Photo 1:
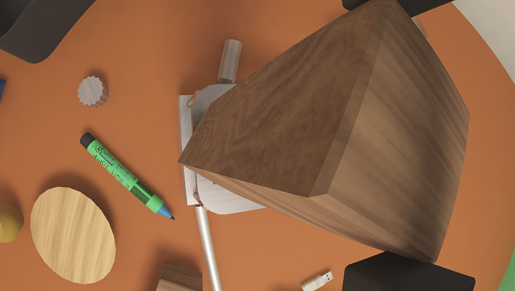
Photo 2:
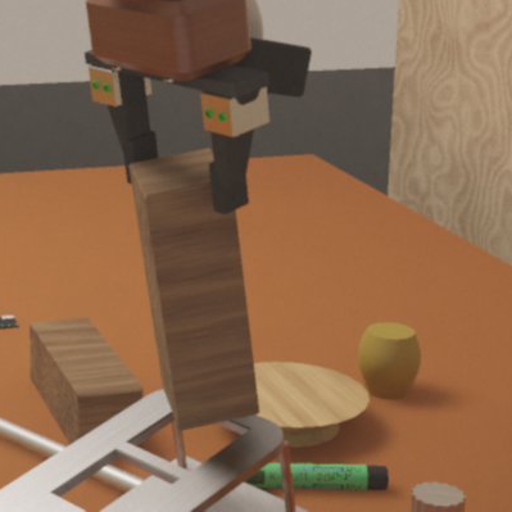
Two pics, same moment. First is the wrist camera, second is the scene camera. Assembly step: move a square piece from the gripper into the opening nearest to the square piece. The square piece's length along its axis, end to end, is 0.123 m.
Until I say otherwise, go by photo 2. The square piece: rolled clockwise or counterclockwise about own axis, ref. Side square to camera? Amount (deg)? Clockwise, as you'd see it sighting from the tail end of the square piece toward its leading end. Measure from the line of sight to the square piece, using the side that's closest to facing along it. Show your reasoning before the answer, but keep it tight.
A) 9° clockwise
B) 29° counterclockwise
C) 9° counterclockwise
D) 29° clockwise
Across its leading end, its midline runs from (173, 410) to (246, 393)
Square to the camera, that would run from (172, 406) to (248, 397)
So it's rolled about 9° counterclockwise
Answer: C
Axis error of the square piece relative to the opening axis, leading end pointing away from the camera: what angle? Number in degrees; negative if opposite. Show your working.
If it were straight, the square piece would be seen about 58° from end-on
It's seen about 56° from end-on
Its tail end leans 58 - 56 = 2° towards the camera, so its leading end points away from the camera
Answer: +2
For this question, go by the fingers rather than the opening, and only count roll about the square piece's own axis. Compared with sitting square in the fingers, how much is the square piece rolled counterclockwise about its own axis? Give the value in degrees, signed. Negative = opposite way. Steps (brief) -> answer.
Across its leading end, its midline runs from (173, 410) to (246, 393)
Square in the fingers, that would run from (182, 419) to (237, 385)
So it's rolled about 30° clockwise
Answer: -30
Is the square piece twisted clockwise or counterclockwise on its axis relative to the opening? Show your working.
Across its leading end, its midline runs from (173, 410) to (246, 393)
Matched to the opening, that would run from (184, 420) to (235, 384)
So it's rolled about 34° clockwise
Answer: clockwise
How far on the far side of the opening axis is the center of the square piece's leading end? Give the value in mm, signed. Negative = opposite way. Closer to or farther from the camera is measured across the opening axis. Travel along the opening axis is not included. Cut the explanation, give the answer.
+11.2
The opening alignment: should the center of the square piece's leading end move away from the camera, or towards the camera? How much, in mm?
towards, 11.2 mm
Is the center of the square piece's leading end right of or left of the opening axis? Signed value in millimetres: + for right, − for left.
+12.7
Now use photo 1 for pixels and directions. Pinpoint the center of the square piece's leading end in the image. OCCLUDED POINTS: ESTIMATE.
(221, 149)
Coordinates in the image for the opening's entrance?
(243, 147)
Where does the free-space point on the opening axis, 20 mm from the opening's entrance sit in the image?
(255, 147)
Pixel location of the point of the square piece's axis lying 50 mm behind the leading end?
(256, 147)
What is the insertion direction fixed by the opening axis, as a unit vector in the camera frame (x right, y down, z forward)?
[-0.40, 0.00, 0.92]
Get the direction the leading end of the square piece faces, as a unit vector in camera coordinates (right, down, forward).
[-0.42, 0.03, 0.91]
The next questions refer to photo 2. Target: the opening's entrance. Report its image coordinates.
(188, 435)
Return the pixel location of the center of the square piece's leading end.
(210, 401)
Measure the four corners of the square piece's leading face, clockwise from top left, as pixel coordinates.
(165, 390), (237, 374), (256, 414), (181, 430)
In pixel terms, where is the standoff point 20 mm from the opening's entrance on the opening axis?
(183, 399)
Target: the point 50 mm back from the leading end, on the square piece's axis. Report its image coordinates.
(198, 312)
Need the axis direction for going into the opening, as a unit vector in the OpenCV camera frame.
[0.15, 0.92, 0.38]
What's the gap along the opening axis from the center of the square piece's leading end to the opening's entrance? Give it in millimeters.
9.7 mm
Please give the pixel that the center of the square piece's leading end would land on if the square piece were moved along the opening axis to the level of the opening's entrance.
(212, 419)
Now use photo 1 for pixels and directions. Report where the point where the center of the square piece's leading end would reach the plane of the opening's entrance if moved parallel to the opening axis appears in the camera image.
(217, 149)
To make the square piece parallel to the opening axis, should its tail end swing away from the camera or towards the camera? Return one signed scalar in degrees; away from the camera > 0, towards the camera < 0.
-1
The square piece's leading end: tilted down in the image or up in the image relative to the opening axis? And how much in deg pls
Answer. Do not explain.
down, 2°
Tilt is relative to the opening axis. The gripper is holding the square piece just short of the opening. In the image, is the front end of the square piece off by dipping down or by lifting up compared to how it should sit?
down
